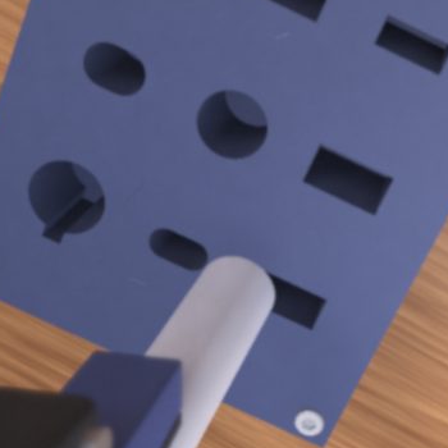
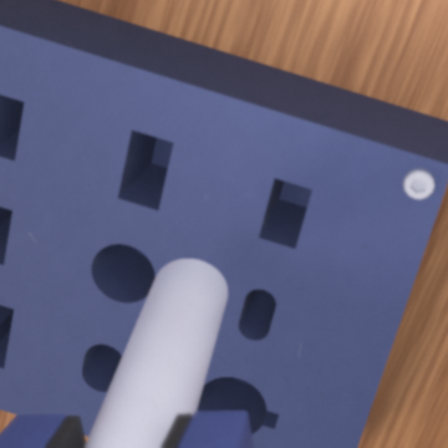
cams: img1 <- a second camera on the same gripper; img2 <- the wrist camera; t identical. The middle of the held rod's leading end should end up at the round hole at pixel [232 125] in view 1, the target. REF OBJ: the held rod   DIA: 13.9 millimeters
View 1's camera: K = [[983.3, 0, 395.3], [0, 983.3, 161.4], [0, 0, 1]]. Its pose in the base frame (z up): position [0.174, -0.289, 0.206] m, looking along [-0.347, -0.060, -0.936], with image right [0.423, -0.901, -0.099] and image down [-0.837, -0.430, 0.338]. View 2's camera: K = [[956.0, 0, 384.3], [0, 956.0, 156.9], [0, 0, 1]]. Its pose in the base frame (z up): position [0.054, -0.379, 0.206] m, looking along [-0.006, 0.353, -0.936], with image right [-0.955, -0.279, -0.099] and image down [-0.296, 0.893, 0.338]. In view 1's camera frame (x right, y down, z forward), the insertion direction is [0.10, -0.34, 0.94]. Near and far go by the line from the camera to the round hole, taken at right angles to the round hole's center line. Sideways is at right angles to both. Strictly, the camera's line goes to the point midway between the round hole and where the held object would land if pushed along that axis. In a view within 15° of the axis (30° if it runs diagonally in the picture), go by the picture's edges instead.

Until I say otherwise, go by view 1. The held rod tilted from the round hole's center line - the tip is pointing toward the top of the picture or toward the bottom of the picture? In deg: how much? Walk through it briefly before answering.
Tip at (240, 285)
20 mm back along its center line: (200, 350)
If it were straight, that would be at (209, 341)
The difference has a component of 9.3 px toward the bottom of the picture
At about 5.38 px/mm, that's 9.3 / 5.38 = 1.7 mm
Its rear end leans asin(1.7 / 20) = 5° that way, so its tip points toward the top of the picture
Final answer: up, 5°
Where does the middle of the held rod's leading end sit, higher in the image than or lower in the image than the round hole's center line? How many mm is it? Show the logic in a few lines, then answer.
Tip at (240, 285), round hole at (232, 125)
Gap along the axis ≈ 21.9 mm
Pushed straight in, it lands at (266, 236)
Its miss has a component of 110.6 px toward the bottom of the picture
Scale that way ≈ 4.7 px/mm
Offset = 110.6 / 4.7 = 23.5 mm
Final answer: lower, 23.5 mm
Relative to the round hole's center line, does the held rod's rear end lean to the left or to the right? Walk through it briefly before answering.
Tip at (240, 285)
20 mm back along its center line: (200, 350)
If it were straight, that would be at (209, 341)
The difference has a component of 10.3 px to the left
At about 5.99 px/mm, that's 10.3 / 5.99 = 1.7 mm
Its rear end leans asin(1.7 / 20) = 5° that way, so its tip points to the right
Final answer: left
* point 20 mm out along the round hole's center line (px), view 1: (203, 159)
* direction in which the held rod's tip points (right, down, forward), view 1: [0.18, -0.41, 0.89]
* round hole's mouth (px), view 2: (123, 273)
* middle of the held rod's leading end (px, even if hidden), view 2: (192, 286)
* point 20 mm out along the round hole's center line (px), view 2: (87, 320)
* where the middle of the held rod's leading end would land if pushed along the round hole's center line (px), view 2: (222, 238)
